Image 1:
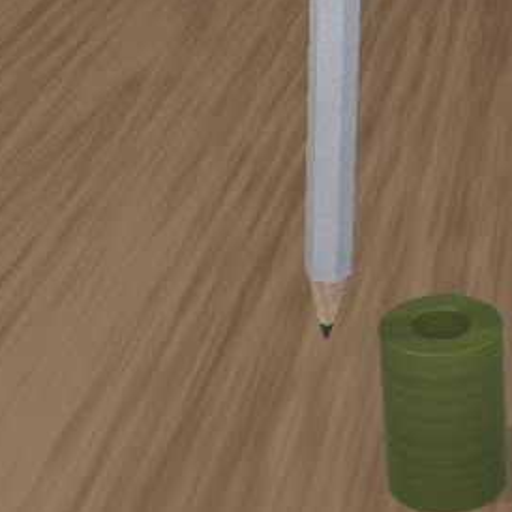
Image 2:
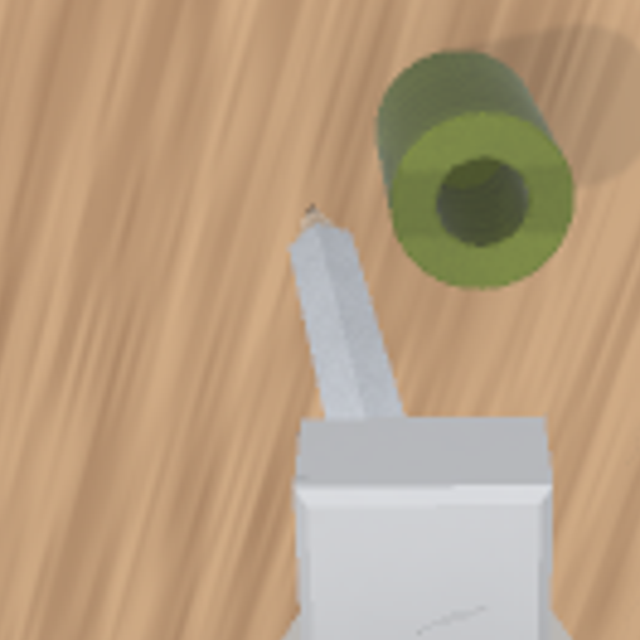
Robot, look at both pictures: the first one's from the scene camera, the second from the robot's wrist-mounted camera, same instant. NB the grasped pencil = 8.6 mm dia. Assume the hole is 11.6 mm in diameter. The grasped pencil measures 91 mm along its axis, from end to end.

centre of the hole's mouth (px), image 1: [440, 322]
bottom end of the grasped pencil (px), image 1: [326, 337]
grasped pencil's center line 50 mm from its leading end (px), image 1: [332, 89]
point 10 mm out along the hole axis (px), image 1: [438, 274]
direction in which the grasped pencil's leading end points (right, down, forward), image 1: [-0.05, 0.92, 0.38]
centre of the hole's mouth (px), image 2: [483, 203]
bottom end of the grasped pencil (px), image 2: [311, 209]
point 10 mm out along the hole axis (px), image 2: [492, 229]
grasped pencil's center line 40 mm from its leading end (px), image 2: [349, 358]
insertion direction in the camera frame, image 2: [-0.08, -0.36, 0.93]
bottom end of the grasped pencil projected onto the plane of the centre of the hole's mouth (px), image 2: [311, 209]
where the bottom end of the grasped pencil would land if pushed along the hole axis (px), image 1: [326, 338]
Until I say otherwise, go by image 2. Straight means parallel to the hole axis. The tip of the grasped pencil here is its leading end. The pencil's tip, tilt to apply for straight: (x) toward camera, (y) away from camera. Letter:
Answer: y
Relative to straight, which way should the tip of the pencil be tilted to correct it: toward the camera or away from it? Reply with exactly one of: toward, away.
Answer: away
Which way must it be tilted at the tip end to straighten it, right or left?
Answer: right
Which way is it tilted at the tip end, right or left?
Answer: left
